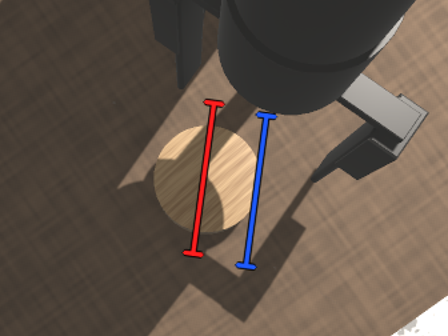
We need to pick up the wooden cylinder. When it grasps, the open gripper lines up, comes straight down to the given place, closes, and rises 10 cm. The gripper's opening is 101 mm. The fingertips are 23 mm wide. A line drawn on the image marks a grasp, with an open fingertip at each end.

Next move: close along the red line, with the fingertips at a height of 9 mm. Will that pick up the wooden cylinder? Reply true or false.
true
